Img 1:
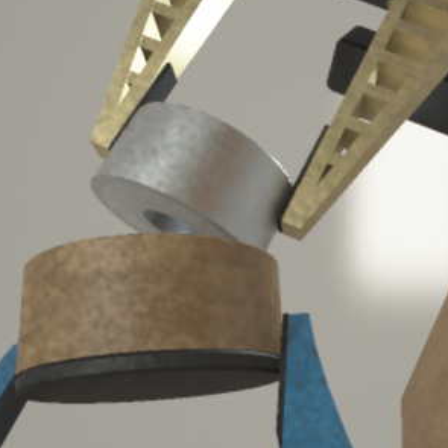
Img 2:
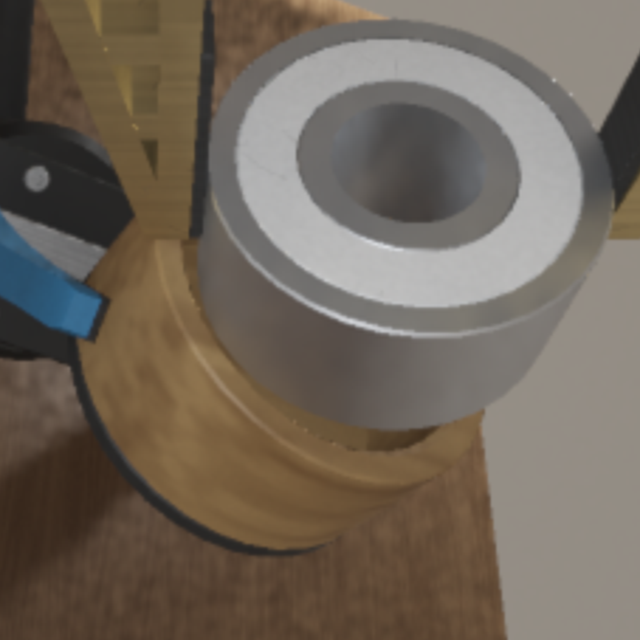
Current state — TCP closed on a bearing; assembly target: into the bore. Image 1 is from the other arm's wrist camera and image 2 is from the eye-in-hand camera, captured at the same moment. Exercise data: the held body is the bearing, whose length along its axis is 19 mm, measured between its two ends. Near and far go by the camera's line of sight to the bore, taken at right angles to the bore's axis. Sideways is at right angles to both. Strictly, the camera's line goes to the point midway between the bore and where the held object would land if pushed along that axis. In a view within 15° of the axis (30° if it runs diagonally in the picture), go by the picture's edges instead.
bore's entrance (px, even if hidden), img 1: (158, 272)
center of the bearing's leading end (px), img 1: (174, 229)
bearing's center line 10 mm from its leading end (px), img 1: (196, 192)
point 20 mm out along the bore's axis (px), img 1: (158, 184)
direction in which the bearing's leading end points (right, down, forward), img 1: [-0.39, 0.84, -0.38]
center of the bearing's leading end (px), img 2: (374, 269)
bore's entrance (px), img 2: (331, 296)
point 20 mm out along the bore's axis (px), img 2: (439, 201)
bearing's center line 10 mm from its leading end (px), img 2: (390, 217)
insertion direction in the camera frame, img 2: [-0.48, 0.52, 0.70]
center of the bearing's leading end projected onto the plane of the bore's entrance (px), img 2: (318, 318)
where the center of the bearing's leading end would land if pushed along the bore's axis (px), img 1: (175, 276)
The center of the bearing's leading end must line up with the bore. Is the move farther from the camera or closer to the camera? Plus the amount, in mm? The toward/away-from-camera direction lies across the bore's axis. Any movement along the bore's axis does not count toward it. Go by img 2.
4.9 mm farther
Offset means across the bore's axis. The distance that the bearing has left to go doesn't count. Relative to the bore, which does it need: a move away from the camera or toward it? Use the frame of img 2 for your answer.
away
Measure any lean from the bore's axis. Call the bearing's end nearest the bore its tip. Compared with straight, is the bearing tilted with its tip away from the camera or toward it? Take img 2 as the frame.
It's tilted with its tip away from the camera.
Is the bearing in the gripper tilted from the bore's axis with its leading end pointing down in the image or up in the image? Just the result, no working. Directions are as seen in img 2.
down
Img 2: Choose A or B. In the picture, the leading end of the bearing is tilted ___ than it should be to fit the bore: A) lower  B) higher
A
